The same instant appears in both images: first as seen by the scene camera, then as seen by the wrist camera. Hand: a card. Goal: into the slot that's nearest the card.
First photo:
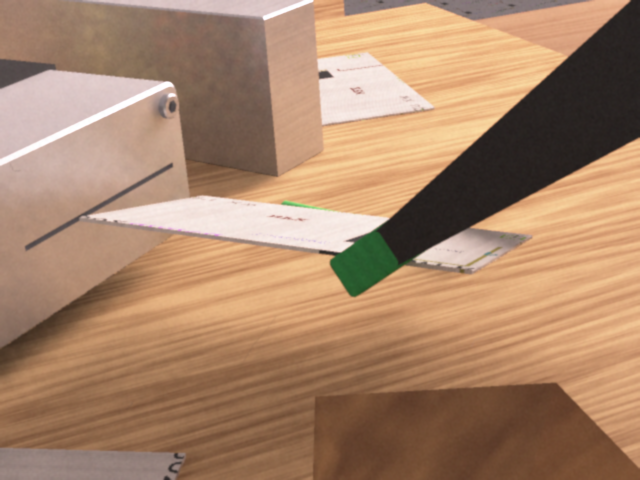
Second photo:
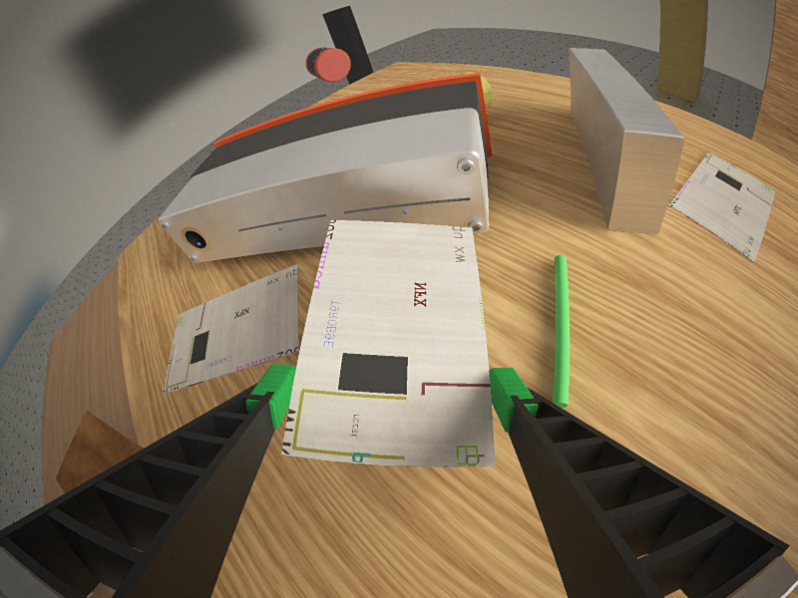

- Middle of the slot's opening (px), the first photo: (105, 203)
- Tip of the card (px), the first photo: (146, 207)
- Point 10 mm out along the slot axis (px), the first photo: (138, 209)
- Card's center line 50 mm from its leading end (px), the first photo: (343, 232)
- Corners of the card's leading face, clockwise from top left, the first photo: (82, 216), (199, 196), (199, 199), (82, 220)
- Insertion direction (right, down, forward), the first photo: [-0.87, -0.15, 0.47]
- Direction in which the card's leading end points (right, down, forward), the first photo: [-0.92, -0.12, 0.37]
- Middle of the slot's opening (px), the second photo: (402, 205)
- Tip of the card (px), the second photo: (401, 223)
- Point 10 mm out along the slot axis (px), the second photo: (398, 221)
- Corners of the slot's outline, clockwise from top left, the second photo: (343, 211), (467, 197), (468, 200), (345, 213)
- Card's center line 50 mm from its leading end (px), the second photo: (394, 339)
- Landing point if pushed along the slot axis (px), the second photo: (405, 204)
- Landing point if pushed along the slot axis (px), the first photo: (108, 200)
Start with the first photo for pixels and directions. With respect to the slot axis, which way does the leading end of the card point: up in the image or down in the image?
Down
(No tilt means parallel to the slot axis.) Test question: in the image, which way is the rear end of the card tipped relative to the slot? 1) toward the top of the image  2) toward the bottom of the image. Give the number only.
1
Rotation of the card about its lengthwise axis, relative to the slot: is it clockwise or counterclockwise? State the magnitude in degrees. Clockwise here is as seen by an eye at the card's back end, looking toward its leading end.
Clockwise, 17°
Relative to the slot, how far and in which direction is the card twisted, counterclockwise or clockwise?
It's twisted 17° clockwise.
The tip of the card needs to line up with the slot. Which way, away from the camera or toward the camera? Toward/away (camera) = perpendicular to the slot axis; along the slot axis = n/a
Toward
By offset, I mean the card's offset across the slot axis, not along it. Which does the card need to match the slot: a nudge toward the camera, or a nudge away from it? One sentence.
It needs a nudge toward the camera.
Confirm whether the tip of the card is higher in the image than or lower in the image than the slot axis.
Higher
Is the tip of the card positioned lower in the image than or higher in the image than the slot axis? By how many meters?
Higher, 0.001 m
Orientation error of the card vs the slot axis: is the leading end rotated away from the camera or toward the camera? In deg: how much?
Toward, 6°
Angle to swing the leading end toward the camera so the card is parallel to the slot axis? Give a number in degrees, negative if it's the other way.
-6
